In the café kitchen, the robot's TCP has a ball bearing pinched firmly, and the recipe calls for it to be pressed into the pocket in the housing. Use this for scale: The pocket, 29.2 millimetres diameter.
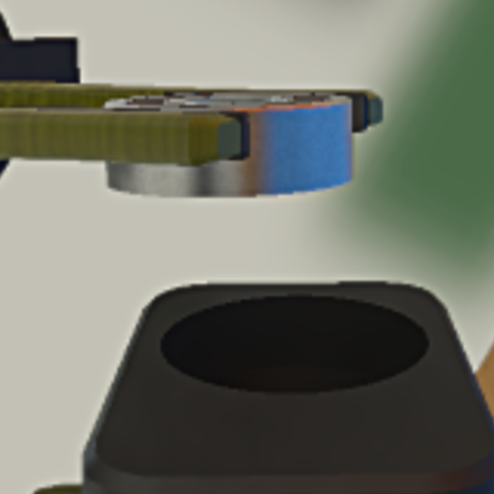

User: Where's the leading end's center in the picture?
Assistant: (231,179)

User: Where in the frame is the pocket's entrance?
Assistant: (295,338)

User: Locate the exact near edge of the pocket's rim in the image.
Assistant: (300,393)

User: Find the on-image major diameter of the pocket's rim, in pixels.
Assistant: 269

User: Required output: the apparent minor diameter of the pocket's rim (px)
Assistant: 98

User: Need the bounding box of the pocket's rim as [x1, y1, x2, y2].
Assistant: [160, 295, 428, 393]

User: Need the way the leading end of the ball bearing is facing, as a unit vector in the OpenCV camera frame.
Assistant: [0.01, 0.99, 0.12]

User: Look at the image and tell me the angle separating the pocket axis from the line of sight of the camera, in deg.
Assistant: 69

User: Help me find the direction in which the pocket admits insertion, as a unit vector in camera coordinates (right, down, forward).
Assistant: [0.00, 0.98, 0.19]

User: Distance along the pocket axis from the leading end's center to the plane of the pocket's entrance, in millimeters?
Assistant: 15.6 mm

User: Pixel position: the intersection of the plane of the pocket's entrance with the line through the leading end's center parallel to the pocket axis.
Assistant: (233,307)

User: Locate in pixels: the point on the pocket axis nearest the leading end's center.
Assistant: (294,199)

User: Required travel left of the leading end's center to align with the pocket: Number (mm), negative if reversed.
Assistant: -7.0

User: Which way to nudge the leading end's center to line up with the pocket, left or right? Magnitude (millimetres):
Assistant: 7.0 mm right

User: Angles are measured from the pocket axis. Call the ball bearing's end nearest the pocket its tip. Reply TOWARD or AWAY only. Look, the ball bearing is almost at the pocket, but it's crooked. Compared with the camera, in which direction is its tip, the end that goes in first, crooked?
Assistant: TOWARD

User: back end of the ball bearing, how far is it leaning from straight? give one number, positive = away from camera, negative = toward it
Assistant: +4°

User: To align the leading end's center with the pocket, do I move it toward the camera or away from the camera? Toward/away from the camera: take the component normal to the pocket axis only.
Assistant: toward

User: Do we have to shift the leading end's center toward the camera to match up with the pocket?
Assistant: yes
